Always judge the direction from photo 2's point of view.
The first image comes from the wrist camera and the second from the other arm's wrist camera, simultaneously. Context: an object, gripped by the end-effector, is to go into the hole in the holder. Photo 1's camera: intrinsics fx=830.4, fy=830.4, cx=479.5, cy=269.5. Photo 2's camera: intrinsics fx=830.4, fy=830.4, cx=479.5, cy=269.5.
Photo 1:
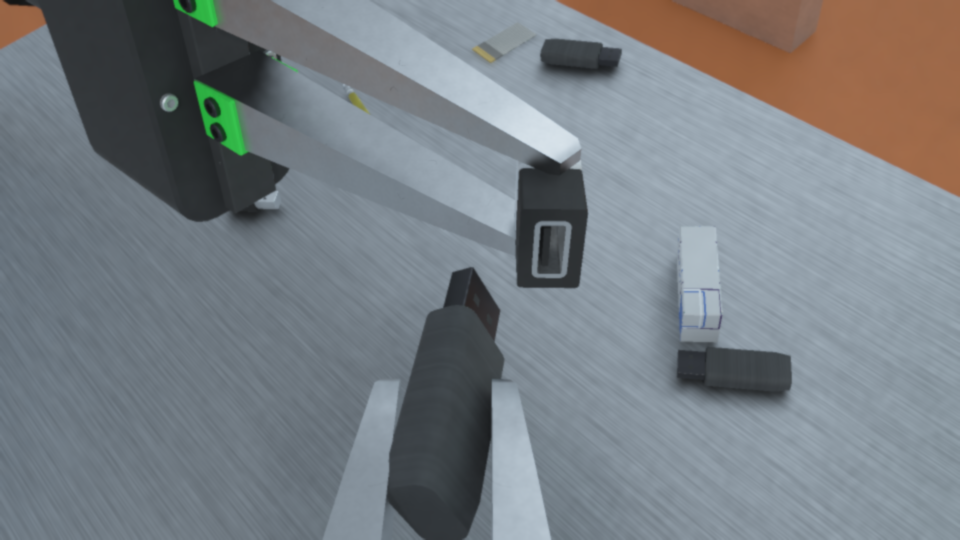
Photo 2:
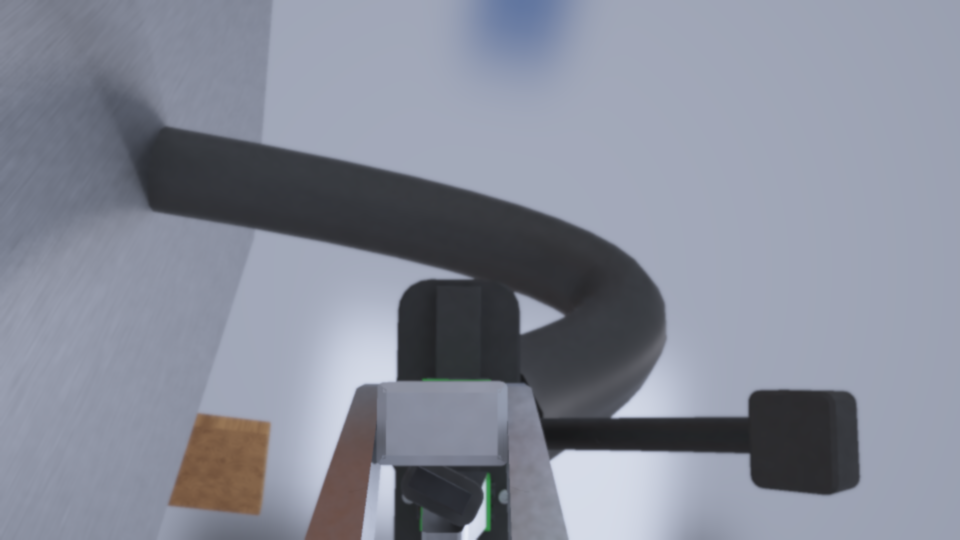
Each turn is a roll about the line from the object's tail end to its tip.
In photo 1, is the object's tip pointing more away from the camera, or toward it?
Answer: Away
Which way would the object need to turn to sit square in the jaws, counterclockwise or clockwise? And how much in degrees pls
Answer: 26.7° counterclockwise
